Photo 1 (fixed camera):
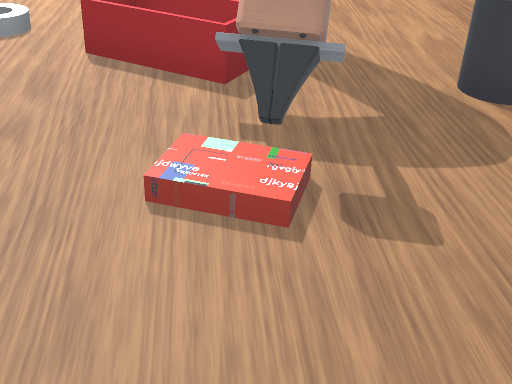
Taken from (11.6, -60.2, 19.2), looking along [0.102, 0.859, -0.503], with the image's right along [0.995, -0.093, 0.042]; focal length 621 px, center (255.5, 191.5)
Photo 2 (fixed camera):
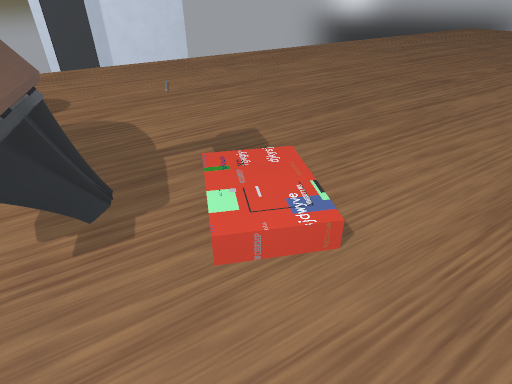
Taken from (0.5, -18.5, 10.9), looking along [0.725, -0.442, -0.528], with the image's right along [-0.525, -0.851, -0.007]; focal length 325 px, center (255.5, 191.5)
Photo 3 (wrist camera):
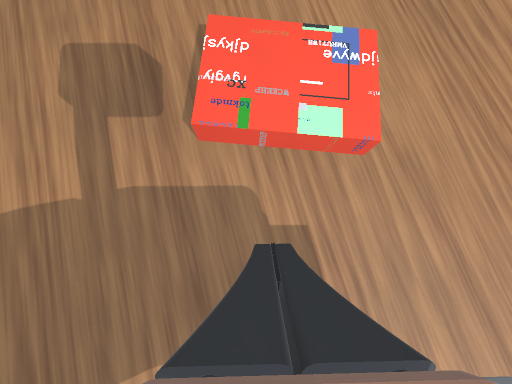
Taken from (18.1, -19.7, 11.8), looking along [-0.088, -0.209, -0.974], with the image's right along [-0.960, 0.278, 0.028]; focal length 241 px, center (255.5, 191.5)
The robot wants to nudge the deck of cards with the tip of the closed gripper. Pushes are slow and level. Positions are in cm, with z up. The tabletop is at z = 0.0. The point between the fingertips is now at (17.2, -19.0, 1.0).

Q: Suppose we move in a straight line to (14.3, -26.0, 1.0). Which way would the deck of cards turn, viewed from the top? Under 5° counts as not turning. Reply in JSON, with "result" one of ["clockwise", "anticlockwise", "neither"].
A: {"result": "neither"}

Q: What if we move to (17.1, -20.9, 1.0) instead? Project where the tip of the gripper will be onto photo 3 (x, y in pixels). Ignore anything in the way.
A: (262, 216)
